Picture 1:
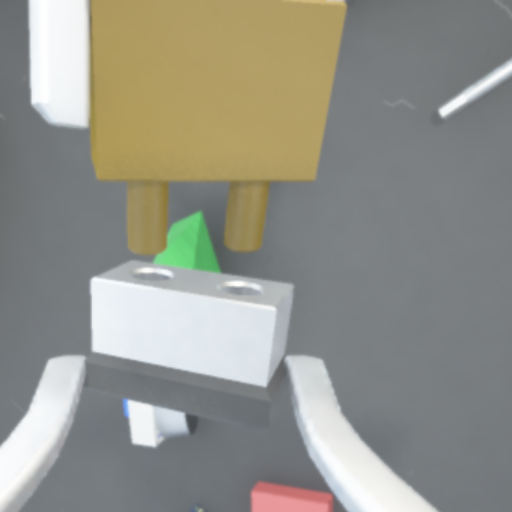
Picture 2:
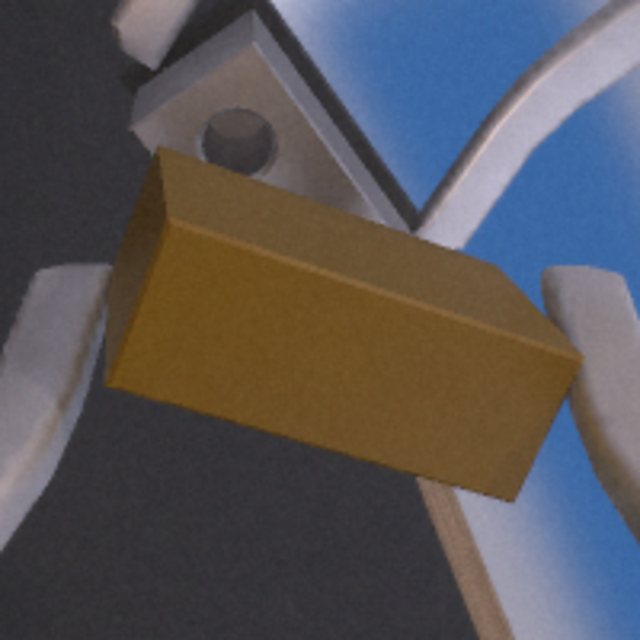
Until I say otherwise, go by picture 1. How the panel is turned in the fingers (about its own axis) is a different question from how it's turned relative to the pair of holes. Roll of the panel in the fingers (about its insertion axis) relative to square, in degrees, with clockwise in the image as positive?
22°
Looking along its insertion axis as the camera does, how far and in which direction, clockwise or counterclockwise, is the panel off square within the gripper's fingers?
It's 22° clockwise off square in the fingers.
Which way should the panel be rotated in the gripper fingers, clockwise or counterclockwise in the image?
Counterclockwise
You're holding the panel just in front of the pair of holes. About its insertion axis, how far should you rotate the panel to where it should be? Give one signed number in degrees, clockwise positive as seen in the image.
+33°
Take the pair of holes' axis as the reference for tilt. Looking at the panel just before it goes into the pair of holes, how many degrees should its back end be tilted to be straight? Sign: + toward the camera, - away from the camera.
-9°
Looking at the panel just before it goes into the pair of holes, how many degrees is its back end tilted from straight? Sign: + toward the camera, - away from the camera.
+9°
